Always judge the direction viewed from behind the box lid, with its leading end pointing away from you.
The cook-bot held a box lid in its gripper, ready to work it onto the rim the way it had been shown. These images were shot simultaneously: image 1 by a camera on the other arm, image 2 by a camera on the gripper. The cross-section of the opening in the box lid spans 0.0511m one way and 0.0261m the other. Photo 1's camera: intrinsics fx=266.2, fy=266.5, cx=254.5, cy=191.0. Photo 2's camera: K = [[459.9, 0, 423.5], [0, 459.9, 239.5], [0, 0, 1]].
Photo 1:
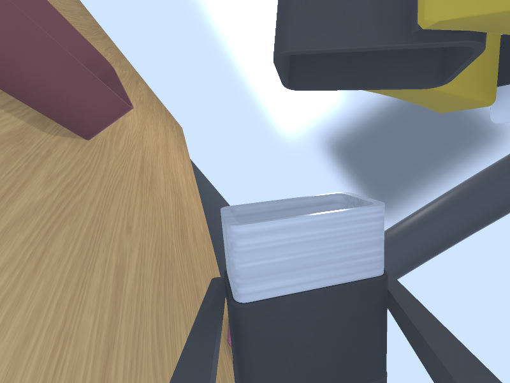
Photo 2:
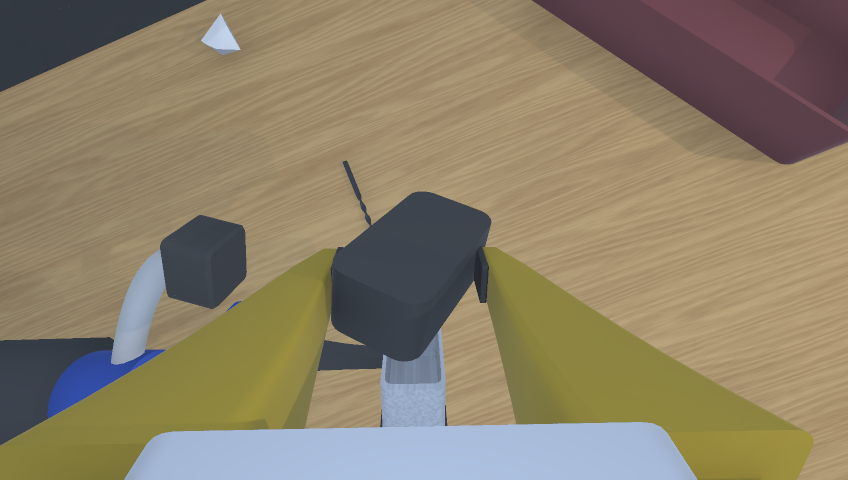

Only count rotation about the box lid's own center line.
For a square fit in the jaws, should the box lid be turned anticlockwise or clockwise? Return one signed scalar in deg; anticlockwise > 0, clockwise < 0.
28.9
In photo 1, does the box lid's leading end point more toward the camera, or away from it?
Toward
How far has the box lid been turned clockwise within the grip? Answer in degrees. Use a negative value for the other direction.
28.9
